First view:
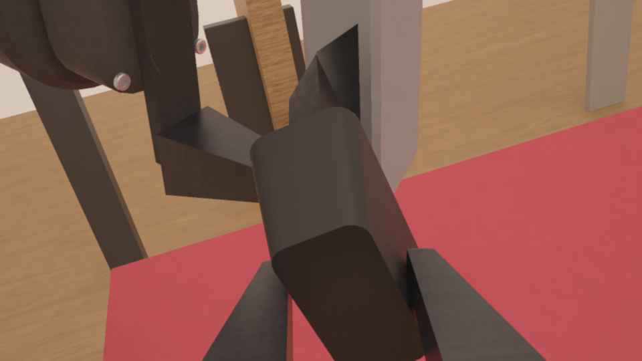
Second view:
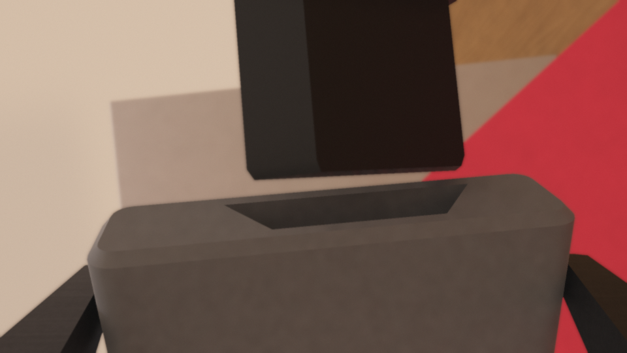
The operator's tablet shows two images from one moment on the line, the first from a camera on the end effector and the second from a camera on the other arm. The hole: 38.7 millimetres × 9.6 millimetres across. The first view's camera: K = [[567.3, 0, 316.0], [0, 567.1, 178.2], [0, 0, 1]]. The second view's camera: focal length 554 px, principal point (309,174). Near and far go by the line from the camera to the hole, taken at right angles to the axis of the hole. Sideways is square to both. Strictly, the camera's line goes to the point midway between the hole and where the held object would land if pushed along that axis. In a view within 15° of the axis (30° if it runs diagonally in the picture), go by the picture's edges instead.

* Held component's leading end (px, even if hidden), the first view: (332,134)
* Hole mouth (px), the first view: (339,108)
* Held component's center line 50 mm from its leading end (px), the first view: (354,303)
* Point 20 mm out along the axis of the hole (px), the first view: (300,152)
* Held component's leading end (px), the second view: (379,172)
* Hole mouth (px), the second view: (354,207)
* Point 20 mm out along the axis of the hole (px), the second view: (352,72)
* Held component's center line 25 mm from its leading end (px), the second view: (363,5)
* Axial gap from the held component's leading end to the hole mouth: 0.52 cm
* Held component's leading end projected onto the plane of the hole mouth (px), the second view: (379,204)
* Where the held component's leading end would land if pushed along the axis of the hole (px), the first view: (341,123)
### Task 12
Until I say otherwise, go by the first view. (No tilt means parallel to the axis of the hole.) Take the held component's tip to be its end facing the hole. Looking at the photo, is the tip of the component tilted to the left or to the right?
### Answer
To the left.
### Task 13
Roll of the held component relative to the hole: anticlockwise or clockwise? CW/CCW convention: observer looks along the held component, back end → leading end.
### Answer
Anticlockwise
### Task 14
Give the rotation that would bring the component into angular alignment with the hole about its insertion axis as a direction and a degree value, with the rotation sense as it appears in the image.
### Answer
clockwise 21 deg
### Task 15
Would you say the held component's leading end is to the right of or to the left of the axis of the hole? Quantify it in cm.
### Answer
Right, 0.25 cm
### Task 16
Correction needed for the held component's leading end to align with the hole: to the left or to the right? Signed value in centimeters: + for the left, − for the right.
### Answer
0.25
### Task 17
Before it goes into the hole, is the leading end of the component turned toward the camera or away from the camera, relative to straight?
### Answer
away
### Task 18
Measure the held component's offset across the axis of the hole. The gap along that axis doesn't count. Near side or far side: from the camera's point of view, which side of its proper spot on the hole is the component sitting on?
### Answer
Far side
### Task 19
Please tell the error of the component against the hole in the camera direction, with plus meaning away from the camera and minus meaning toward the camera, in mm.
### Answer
+2.9 mm
